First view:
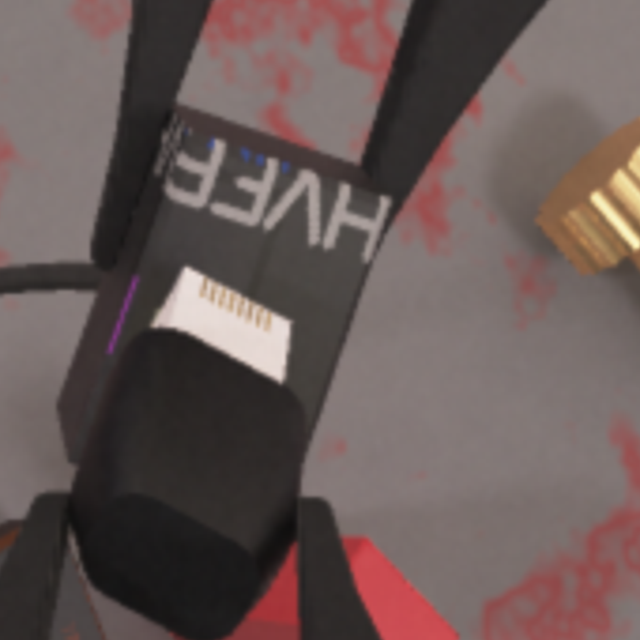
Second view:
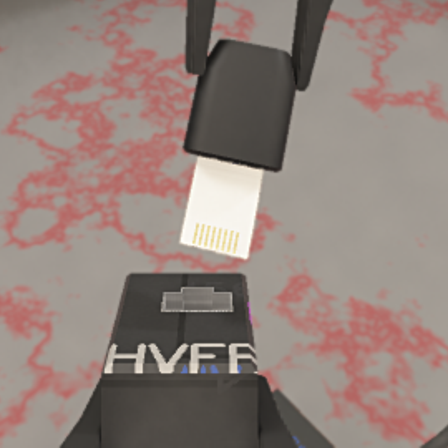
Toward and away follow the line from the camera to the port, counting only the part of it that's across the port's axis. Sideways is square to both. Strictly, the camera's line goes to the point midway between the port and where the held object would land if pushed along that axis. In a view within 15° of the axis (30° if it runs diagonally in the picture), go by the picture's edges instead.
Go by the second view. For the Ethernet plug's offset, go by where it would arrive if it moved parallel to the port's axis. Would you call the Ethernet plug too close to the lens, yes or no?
Yes
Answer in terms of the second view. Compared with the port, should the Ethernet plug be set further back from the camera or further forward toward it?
Further back
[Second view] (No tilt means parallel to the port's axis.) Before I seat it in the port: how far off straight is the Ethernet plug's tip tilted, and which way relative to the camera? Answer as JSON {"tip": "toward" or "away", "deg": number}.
{"tip": "toward", "deg": 16}
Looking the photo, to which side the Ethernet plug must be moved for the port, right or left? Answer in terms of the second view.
Left
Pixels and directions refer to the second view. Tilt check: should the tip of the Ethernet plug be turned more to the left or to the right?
right
